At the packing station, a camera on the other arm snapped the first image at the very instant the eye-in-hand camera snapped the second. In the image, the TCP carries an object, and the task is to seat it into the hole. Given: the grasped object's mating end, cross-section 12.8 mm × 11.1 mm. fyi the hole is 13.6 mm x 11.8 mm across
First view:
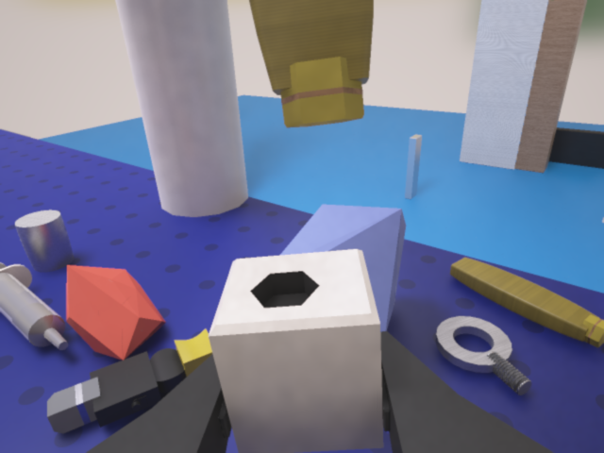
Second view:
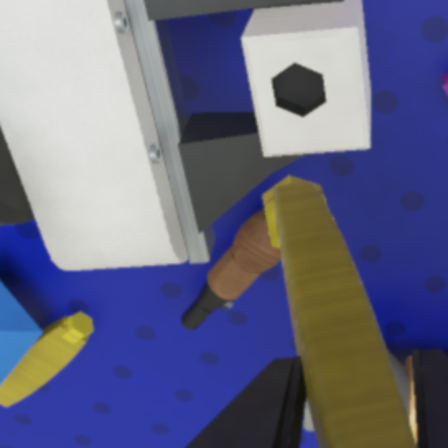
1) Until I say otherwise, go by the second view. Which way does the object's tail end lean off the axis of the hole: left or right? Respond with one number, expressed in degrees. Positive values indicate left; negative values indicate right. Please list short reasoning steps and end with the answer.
Leading end at (293, 202)
50 mm back along its center line: (347, 389)
If it were straight, that would be at (255, 408)
The difference has a component of 86.0 px right
At about 7.59 px/mm, that's 86.0 / 7.59 = 11.3 mm
Its tail end leans asin(11.3 / 50) = 13° that way, so its leading end points left
So: -13

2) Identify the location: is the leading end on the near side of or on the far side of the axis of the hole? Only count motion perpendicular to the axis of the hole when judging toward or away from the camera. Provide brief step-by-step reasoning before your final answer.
The second view: leading end at (293, 202), hole at (298, 90)
The first view: leading end at (324, 123), hole at (284, 288)
Let g be the gap along the axis, d the offset away from the second view's camera, and s the offset to the right in the second view
s ≈ 3.4 mm
In the second view it looks 21.1 mm out along the axis: 0.41 g + 0.91 d - 0.02 s = 21.1
In the first view it looks 24.8 mm out along the axis: 0.83 g - 0.24 d + 0.5 s = 24.8
Solving: g = 30.6 mm, d = 9.5 mm
So: far side

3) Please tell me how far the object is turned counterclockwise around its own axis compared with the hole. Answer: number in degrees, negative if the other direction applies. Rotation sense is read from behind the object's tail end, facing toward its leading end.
-2

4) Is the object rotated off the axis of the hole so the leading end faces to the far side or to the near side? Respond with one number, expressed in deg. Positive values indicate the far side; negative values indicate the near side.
6
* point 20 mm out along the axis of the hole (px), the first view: (270, 191)
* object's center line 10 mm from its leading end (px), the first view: (317, 56)
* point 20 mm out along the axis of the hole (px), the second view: (289, 131)
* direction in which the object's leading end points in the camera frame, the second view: [-0.22, -0.47, 0.86]
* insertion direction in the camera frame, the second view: [0.03, -0.52, 0.86]
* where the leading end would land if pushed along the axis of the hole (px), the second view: (306, 131)
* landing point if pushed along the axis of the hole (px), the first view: (337, 283)
